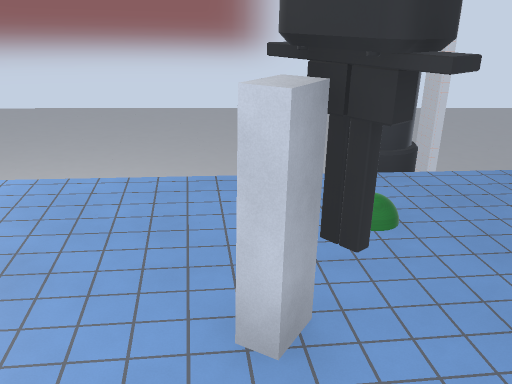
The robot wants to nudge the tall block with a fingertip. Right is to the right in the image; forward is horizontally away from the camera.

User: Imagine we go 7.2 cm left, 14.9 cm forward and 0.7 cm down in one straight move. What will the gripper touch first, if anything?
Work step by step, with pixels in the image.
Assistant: Path of the gripper's tip: (343, 241) to (216, 162)
Height above the table: 4.3 cm to 3.6 cm
Nothing is in the way.
Answer: Nothing
